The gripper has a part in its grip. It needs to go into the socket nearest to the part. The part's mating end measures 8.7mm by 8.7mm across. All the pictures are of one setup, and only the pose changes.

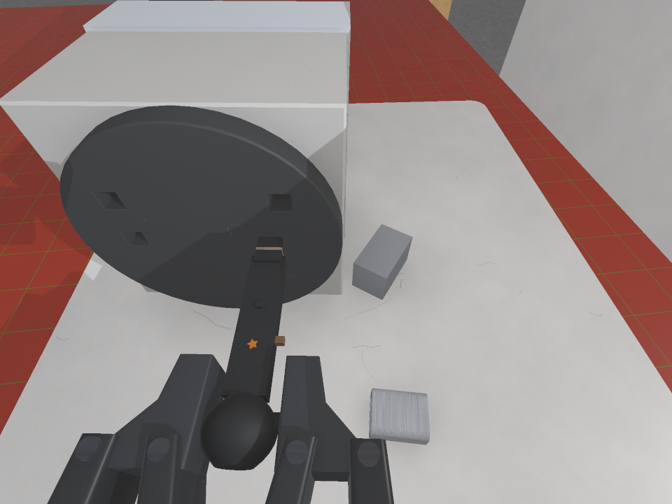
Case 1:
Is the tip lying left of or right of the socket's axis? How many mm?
0.0 mm
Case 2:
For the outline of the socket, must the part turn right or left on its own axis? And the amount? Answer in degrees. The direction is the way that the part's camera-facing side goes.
0.0°
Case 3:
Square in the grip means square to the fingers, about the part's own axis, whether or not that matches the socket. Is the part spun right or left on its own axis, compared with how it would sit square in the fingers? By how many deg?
0.0°
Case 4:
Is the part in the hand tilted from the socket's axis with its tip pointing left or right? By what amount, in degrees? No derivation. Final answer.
0.0°
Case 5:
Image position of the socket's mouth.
[280, 203]
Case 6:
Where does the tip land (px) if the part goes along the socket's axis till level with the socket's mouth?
[280, 203]

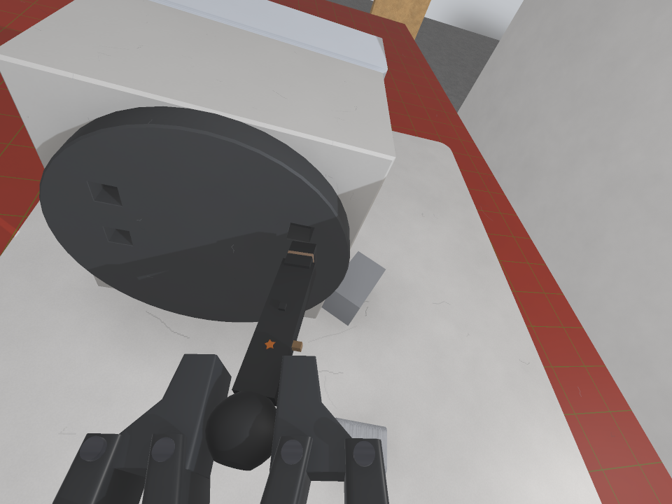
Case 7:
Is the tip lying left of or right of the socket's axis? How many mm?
2.5 mm right
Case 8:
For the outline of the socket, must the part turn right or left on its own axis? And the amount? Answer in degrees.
15.9° right
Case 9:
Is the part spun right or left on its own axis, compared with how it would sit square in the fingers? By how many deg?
0.2° right
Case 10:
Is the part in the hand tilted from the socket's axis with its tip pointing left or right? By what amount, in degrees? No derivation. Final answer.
10.1° right
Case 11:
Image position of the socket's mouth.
[300, 233]
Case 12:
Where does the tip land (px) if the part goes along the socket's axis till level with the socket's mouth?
[307, 229]
